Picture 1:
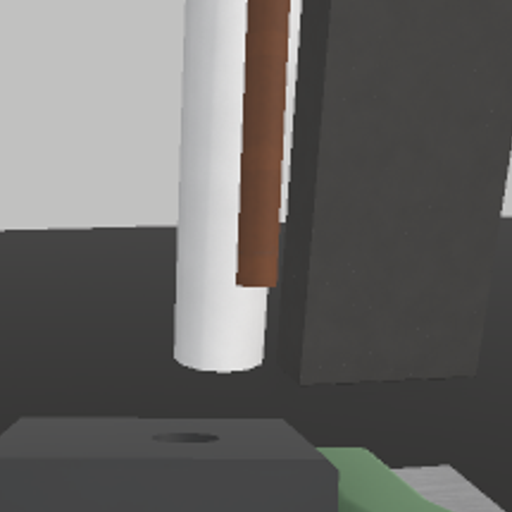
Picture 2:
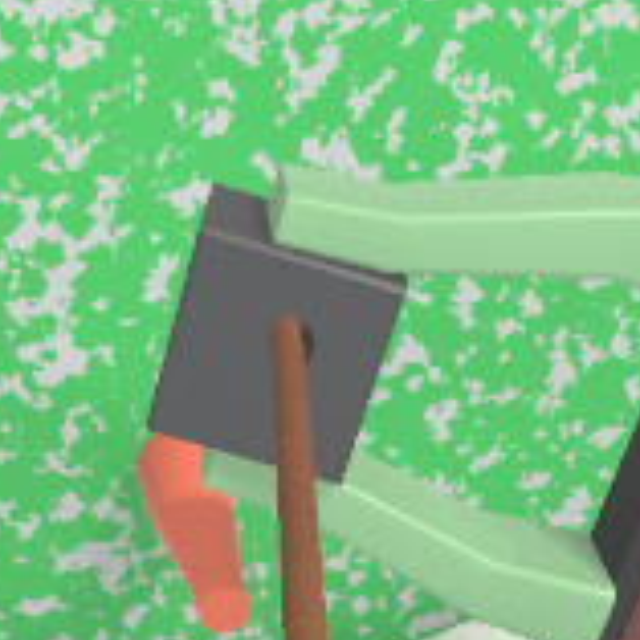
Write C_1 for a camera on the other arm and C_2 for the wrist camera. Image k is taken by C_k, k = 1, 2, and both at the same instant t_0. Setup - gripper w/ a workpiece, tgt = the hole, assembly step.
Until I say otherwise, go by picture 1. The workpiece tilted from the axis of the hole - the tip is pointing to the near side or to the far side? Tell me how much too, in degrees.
3° to the far side

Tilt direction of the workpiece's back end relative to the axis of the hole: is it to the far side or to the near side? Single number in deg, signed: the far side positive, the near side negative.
-3

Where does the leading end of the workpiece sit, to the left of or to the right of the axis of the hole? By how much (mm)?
8.3 mm right

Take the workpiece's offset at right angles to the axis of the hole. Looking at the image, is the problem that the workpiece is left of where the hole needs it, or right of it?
It's right of it.

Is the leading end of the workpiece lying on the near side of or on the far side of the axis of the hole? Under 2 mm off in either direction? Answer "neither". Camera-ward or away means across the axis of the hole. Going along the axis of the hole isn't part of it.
far side

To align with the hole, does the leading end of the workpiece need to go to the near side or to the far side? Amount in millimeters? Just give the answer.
3.3 mm to the near side
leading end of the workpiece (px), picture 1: (256, 286)
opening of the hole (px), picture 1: (185, 437)
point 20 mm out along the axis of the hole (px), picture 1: (187, 272)
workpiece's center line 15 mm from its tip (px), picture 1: (261, 157)
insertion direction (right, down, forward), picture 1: [0.00, 0.99, 0.16]
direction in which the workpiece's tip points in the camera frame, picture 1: [-0.01, 0.98, 0.21]
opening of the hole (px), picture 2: (291, 344)
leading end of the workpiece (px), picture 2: (286, 329)
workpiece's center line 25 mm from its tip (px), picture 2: (289, 384)
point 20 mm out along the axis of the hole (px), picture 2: (286, 384)
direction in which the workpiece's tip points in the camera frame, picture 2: [-0.06, -0.47, 0.88]
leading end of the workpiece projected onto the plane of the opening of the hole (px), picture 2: (290, 295)
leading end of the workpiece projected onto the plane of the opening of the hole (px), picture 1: (252, 435)

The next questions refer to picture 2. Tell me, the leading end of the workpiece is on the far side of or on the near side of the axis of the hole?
near side
